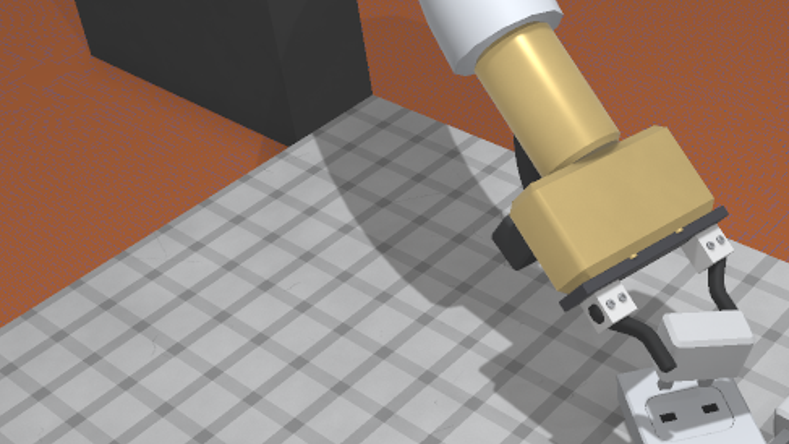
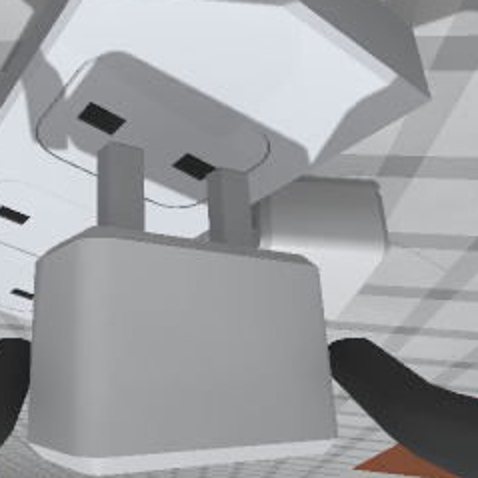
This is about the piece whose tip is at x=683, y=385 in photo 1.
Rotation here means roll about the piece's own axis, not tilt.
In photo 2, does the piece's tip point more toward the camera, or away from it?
Away
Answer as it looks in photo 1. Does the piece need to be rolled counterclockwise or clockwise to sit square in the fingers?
Counterclockwise
